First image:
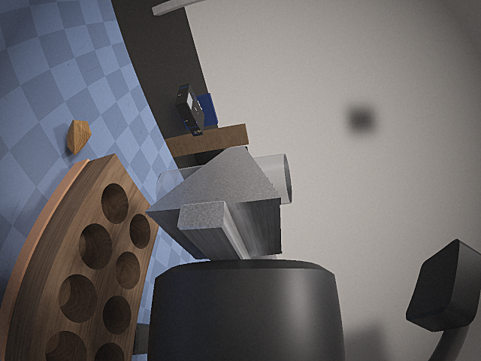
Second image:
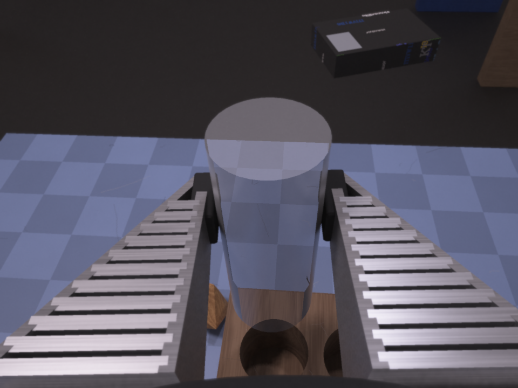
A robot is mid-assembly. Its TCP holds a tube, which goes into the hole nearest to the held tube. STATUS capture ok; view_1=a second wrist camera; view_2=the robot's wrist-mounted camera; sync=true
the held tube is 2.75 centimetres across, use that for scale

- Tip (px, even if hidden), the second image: [271, 295]
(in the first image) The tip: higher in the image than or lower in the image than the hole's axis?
Higher
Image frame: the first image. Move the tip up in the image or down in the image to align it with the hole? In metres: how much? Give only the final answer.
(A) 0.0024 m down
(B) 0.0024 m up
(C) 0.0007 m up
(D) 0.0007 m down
A
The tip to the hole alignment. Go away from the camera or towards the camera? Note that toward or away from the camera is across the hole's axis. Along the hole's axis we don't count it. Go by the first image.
Towards
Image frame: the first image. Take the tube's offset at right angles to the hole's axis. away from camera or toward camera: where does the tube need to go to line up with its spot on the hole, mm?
toward camera, 1.4 mm
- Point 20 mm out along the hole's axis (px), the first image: [136, 201]
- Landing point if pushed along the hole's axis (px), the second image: [272, 344]
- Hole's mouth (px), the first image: [115, 203]
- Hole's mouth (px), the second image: [273, 351]
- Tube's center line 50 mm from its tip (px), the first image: [247, 183]
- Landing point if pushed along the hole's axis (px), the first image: [116, 200]
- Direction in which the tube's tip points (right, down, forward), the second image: [0.02, 0.66, 0.75]
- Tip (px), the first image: [166, 193]
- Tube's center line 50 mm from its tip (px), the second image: [269, 201]
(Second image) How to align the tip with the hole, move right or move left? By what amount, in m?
Right, 0.0005 m
